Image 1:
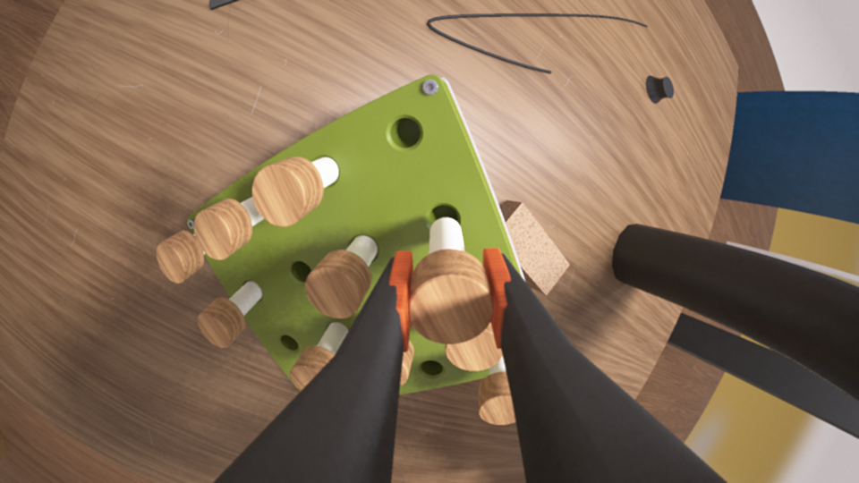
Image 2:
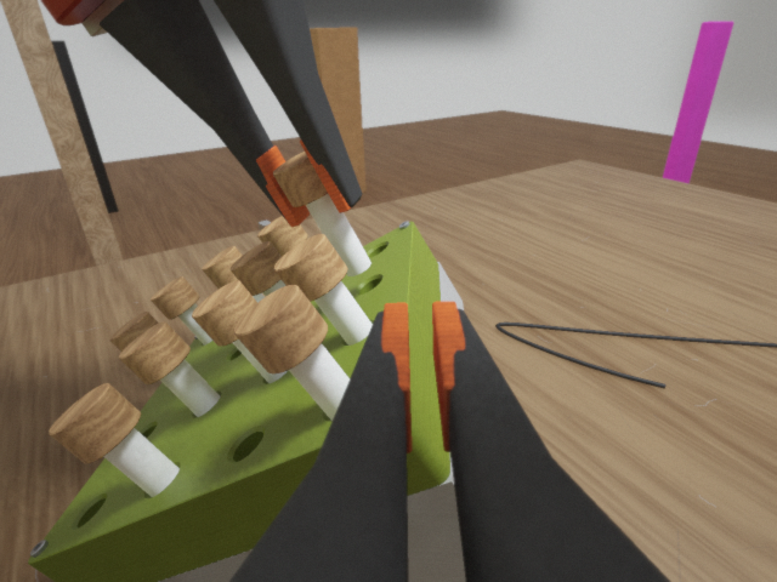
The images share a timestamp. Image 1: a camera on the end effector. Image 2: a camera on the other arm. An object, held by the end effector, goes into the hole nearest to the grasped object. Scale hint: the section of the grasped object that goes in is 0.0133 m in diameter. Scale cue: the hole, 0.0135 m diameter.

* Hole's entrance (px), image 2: [369, 284]
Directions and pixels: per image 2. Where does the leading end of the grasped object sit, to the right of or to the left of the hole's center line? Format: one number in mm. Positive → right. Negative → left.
0.3
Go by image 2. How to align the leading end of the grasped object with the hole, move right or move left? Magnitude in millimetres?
Left, 0.3 mm
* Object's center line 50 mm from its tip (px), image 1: [450, 296]
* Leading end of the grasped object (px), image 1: [445, 232]
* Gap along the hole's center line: 10.9 mm
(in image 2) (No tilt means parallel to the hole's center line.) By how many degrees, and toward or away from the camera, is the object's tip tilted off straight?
5 degrees, away from the camera.
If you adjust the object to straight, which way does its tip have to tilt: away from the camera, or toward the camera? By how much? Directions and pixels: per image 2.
Toward the camera, 5 degrees
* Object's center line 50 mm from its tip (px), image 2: [306, 176]
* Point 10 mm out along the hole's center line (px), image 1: [441, 227]
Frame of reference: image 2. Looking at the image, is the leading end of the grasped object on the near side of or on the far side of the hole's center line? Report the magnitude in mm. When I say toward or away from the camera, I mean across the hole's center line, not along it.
Near side, 2.5 mm
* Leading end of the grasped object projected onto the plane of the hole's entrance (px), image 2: [370, 285]
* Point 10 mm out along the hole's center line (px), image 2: [358, 268]
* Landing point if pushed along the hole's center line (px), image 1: [447, 223]
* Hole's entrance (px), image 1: [443, 219]
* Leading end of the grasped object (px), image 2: [358, 268]
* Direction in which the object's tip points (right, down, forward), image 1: [0.02, -0.40, 0.91]
